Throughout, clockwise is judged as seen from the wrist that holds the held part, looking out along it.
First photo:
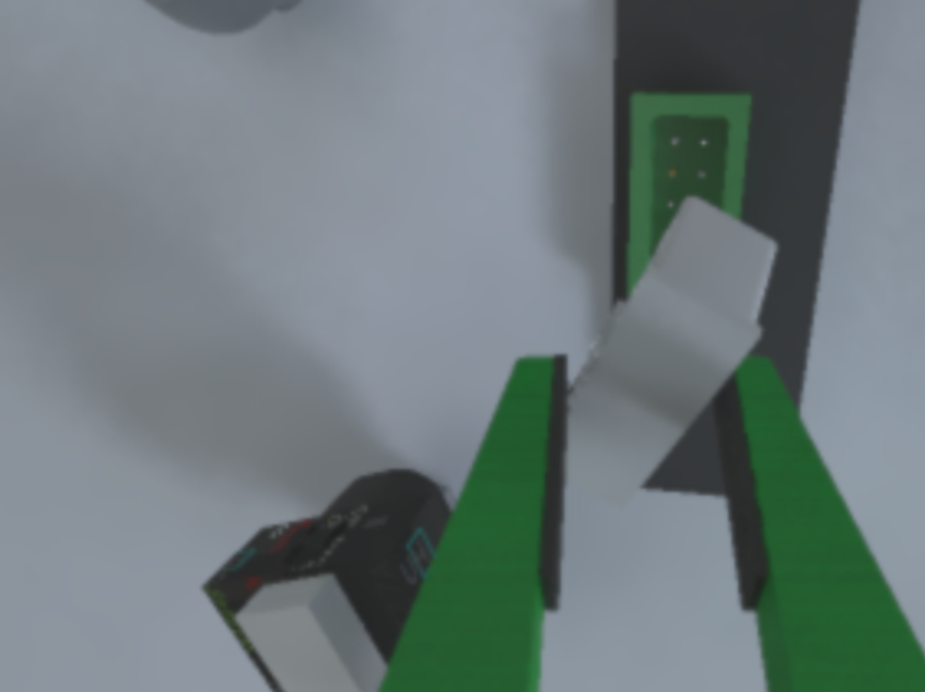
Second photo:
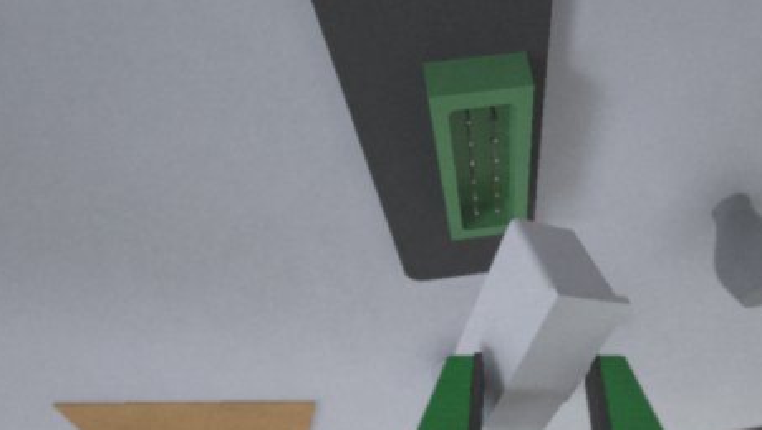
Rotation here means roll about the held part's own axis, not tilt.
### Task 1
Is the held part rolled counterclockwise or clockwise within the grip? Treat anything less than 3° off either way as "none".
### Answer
clockwise
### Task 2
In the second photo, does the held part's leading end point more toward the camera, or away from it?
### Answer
away
